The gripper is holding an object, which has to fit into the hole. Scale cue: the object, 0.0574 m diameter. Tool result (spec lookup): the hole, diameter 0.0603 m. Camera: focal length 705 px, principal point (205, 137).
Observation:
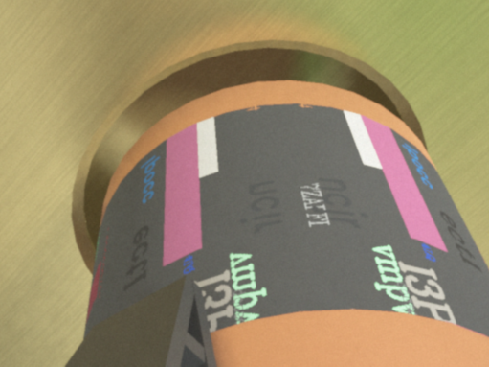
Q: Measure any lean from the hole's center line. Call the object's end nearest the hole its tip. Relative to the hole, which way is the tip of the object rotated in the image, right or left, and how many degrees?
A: Right, 7 degrees
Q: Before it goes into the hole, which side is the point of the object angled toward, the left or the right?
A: It's angled toward the right.
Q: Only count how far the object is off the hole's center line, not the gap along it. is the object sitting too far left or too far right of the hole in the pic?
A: too far right
